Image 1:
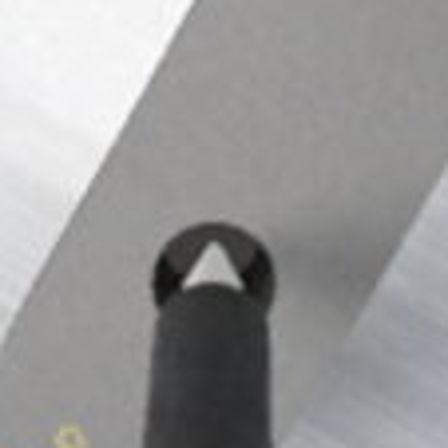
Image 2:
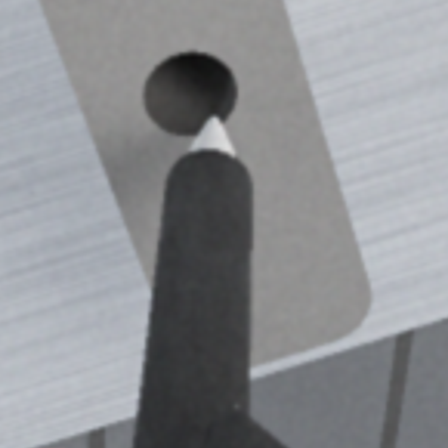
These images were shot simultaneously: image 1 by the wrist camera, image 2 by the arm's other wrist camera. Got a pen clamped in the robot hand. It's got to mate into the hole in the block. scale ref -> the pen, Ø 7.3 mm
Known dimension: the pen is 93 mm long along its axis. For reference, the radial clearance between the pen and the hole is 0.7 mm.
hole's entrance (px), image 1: (214, 284)
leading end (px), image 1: (214, 248)
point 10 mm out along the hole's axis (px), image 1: (215, 303)
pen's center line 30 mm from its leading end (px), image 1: (208, 413)
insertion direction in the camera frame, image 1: [-0.02, -0.26, 0.97]
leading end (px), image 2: (214, 120)
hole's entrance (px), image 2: (190, 94)
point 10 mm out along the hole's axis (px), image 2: (203, 148)
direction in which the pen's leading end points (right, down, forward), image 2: [0.00, -0.42, 0.91]
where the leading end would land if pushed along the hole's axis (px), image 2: (211, 111)
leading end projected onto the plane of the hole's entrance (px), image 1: (214, 245)
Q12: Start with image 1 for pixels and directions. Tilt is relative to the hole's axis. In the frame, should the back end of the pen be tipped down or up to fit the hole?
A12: up
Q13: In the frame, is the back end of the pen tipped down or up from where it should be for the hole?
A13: down
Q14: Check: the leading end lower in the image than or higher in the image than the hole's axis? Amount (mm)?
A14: higher, 2.7 mm
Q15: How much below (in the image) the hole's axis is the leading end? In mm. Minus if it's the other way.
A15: -2.7
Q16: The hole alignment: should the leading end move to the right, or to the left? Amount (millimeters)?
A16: 0.0 mm
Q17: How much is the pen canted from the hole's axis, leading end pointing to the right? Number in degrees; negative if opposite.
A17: 1
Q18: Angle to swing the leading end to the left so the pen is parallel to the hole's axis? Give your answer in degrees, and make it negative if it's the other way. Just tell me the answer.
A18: 1
